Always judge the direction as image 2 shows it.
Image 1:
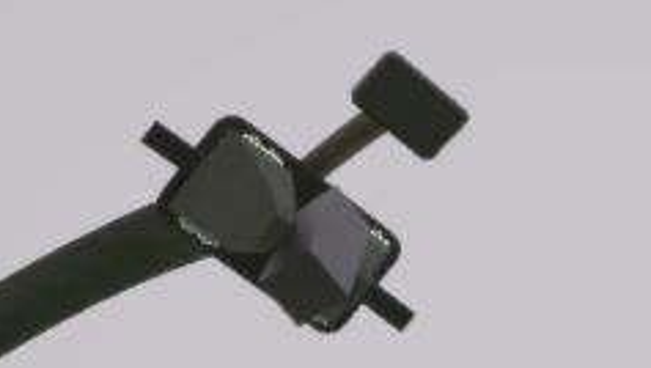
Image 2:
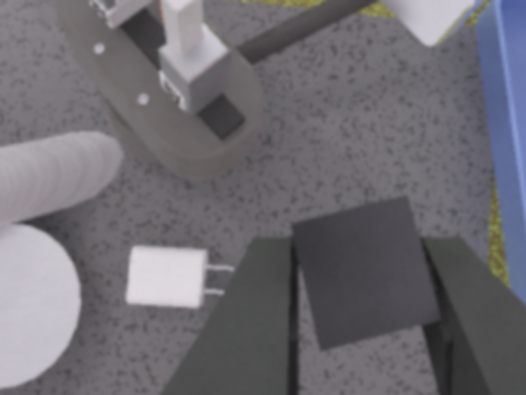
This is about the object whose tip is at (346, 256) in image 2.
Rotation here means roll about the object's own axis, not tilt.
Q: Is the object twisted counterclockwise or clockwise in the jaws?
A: counterclockwise
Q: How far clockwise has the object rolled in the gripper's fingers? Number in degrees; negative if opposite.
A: -14
